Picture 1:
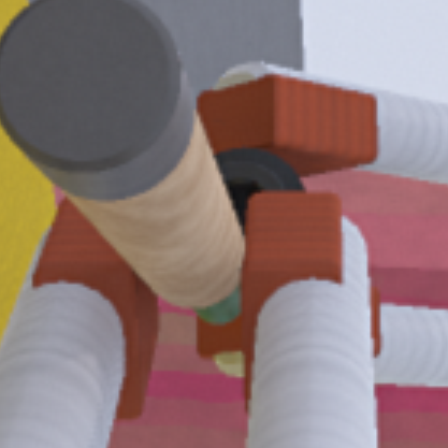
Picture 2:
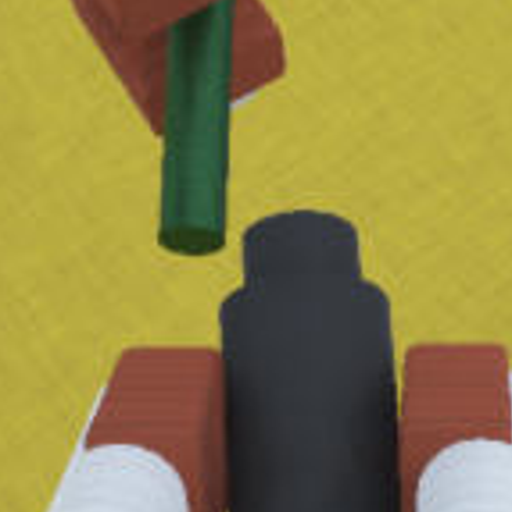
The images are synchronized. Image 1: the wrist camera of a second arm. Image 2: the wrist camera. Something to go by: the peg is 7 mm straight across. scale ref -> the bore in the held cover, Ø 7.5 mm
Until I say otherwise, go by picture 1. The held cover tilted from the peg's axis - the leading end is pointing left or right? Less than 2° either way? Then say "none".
none

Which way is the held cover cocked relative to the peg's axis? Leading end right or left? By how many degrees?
0°

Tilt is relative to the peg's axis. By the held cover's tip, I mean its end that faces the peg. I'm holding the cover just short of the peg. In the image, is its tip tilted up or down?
Down

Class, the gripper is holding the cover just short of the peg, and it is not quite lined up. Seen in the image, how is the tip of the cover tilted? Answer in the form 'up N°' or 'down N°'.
down 4°

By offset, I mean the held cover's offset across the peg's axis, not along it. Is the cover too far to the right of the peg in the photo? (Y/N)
Y

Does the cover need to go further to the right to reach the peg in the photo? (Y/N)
N

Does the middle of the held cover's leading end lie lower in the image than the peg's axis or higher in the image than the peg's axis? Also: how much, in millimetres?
higher, 11.4 mm
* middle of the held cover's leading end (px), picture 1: (241, 207)
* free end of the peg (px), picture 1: (218, 296)
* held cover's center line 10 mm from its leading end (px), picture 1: (245, 213)
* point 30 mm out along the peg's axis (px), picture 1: (233, 320)
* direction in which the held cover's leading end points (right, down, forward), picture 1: [0.00, -0.05, -1.00]
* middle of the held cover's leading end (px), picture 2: (299, 235)
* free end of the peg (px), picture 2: (192, 241)
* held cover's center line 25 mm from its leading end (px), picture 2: (315, 464)
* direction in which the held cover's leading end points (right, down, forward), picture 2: [-0.09, -0.93, 0.35]
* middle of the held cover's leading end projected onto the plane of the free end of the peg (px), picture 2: (299, 227)
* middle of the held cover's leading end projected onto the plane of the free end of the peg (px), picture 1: (240, 206)
